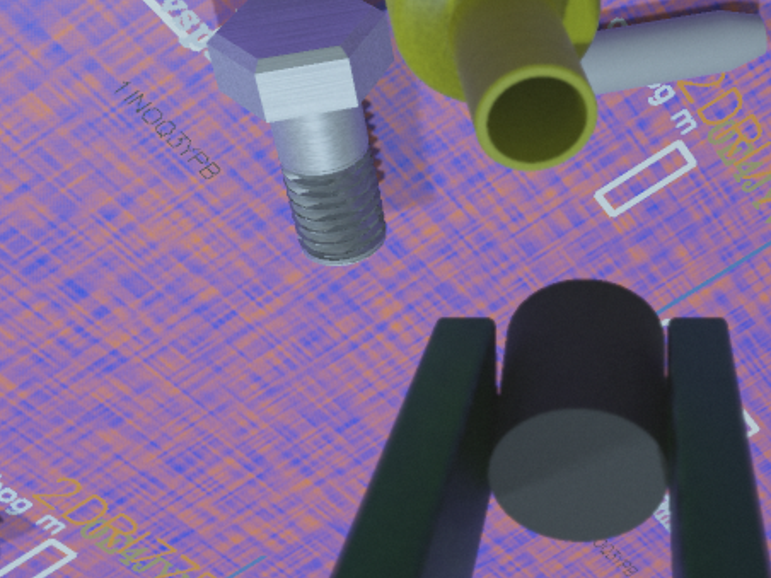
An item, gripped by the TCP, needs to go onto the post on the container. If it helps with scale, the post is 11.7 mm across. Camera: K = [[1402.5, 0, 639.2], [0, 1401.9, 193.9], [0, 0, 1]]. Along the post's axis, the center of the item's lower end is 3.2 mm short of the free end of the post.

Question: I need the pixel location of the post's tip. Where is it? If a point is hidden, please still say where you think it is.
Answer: (537, 120)
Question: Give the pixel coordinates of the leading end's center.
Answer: (585, 341)
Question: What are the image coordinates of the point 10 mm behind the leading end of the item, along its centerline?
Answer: (582, 406)
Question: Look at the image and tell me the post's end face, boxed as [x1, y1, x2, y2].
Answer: [475, 66, 598, 172]
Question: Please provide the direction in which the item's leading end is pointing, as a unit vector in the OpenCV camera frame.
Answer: [0.00, -0.53, 0.85]
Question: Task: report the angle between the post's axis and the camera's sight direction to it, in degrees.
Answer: 34.2
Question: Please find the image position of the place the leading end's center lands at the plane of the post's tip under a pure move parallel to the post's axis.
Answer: (579, 321)
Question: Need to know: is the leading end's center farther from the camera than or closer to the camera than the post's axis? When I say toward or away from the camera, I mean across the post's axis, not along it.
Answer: farther
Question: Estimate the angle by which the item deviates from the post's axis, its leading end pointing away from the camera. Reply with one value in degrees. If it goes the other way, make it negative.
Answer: 7.2
